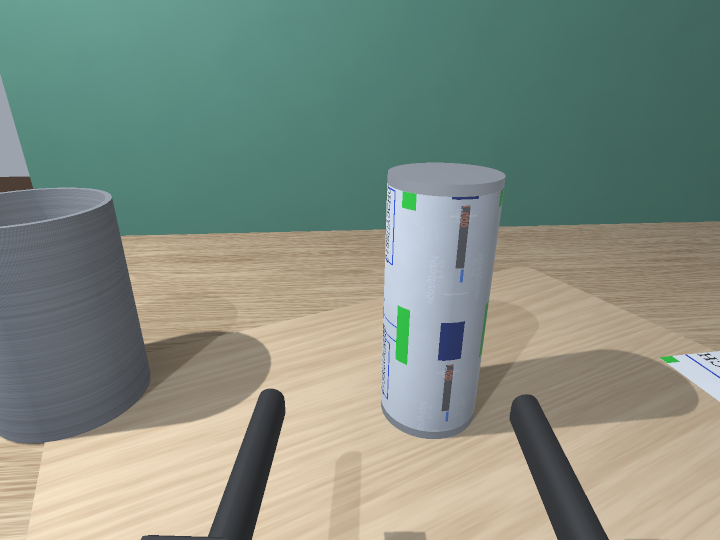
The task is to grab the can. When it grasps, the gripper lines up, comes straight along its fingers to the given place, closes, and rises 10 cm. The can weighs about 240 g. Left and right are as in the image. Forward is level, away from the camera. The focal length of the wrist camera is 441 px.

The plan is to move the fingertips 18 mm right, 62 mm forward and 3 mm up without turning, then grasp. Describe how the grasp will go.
It slips out as the fingers close.
